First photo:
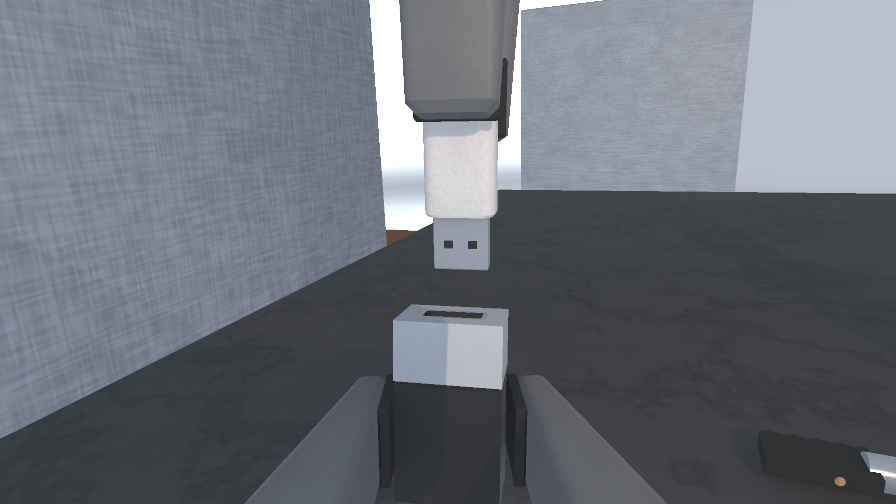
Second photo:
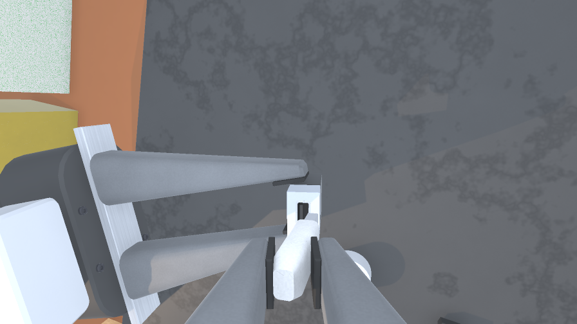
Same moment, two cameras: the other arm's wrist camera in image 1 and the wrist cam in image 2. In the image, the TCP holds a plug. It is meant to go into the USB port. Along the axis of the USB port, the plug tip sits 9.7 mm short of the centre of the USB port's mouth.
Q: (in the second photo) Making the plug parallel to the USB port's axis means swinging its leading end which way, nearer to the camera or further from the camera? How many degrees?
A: Further, 1°
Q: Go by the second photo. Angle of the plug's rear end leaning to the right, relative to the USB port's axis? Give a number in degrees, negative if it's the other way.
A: -7
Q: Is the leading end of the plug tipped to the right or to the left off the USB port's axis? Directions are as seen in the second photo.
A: Right
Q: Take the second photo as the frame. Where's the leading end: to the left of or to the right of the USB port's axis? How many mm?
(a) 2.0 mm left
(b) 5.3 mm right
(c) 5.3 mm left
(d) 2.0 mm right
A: b
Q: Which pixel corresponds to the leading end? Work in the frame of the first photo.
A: (462, 267)
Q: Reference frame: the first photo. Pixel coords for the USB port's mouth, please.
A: (453, 314)
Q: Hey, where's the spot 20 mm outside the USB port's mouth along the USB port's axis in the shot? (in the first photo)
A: (454, 222)
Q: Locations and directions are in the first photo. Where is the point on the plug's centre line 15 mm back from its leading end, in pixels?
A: (461, 200)
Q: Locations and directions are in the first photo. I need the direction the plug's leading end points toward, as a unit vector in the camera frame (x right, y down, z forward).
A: [0.02, 0.97, 0.25]
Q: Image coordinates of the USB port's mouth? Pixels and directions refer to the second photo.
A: (303, 215)
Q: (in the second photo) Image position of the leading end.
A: (312, 226)
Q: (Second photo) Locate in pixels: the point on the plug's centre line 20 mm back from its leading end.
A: (303, 245)
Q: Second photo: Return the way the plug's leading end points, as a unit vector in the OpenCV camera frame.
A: [0.26, -0.19, 0.95]
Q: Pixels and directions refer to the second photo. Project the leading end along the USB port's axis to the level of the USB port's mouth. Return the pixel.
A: (314, 218)
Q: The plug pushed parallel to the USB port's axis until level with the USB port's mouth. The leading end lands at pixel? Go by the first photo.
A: (461, 309)
